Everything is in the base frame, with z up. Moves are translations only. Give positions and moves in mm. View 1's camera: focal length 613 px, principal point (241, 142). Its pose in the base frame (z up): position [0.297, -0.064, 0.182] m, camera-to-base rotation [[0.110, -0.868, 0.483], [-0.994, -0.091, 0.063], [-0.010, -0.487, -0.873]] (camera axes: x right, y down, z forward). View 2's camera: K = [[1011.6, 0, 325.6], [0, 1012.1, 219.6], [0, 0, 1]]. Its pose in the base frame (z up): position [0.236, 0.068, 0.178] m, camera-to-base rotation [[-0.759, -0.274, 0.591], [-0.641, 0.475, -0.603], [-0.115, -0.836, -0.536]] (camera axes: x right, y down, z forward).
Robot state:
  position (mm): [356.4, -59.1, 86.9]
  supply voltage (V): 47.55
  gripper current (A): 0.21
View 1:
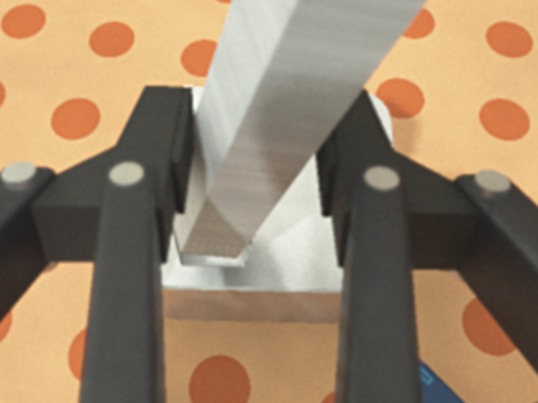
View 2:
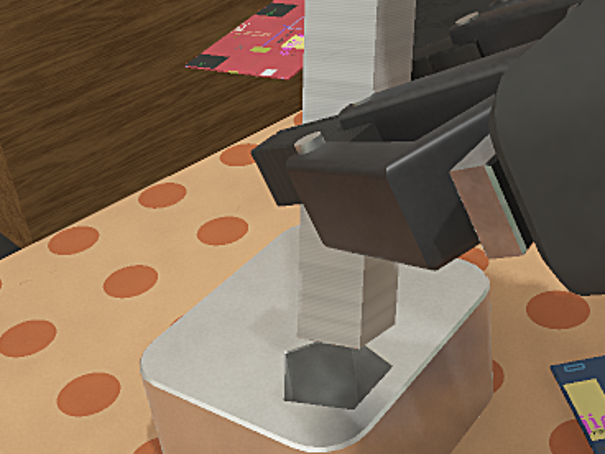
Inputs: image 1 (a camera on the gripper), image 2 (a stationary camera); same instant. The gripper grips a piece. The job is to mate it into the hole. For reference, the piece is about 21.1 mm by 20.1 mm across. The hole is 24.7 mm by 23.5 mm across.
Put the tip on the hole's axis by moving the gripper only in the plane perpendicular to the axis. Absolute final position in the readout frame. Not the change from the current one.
[360.5, -58.8, 86.9]
